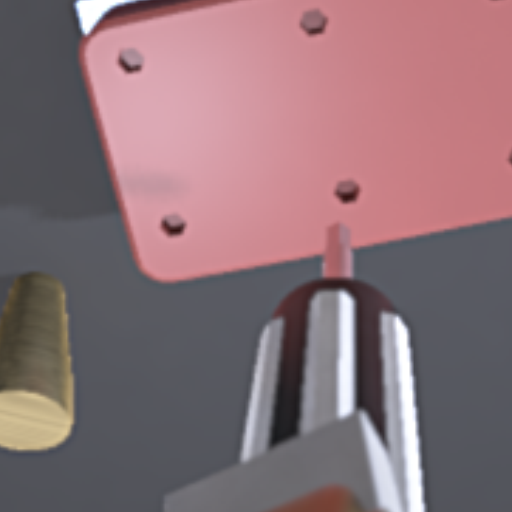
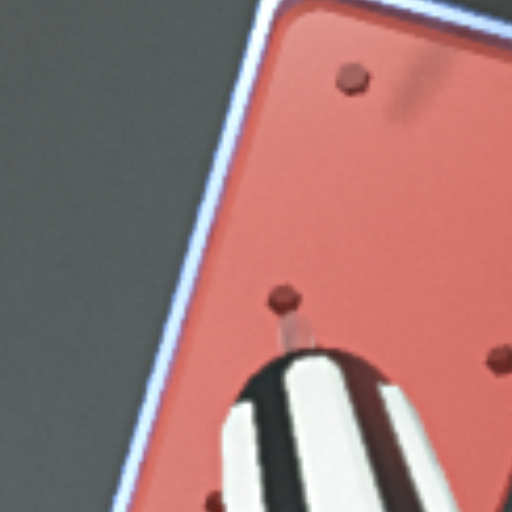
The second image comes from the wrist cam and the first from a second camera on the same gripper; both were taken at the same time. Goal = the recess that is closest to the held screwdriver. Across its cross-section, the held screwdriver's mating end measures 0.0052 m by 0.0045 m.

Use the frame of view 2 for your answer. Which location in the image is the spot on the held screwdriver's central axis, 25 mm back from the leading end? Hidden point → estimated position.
(307, 387)

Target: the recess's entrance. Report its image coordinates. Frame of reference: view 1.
(347, 191)

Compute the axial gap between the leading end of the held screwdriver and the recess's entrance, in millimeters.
20

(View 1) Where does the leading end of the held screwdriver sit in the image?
(338, 233)

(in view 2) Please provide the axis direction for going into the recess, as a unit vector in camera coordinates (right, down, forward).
[0.02, -0.23, 0.97]

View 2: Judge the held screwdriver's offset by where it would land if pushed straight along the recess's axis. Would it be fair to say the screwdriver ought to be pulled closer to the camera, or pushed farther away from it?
pushed

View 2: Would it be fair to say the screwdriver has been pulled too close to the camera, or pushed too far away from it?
pulled

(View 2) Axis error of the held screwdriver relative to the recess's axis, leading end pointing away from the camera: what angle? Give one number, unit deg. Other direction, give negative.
3

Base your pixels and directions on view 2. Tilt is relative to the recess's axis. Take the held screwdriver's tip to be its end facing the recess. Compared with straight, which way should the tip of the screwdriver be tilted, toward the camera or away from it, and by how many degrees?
Toward the camera, 3°

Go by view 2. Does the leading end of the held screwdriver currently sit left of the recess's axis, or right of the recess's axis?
right

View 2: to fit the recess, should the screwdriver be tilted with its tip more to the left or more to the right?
right

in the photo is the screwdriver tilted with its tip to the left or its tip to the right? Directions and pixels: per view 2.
left

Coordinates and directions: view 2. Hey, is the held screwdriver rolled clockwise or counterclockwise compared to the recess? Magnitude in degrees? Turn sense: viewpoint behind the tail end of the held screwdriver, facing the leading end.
Unclear from this view: probably between 6 degrees clockwise and 23 degrees counterclockwise. A closer look or another angle would help.

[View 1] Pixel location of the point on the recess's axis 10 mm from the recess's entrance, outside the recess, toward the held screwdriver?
(351, 209)

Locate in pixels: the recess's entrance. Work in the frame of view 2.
(284, 300)

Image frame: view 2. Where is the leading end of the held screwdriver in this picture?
(293, 327)

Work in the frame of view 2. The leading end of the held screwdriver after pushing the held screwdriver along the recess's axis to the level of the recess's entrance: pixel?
(289, 281)

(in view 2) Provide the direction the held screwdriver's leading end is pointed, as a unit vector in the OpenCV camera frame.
[-0.01, -0.17, 0.99]

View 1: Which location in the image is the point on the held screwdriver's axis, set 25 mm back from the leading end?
(336, 292)

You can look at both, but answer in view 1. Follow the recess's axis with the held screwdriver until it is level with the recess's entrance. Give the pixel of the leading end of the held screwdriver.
(331, 195)

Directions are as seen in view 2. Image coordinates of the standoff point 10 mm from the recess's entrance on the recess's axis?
(286, 323)
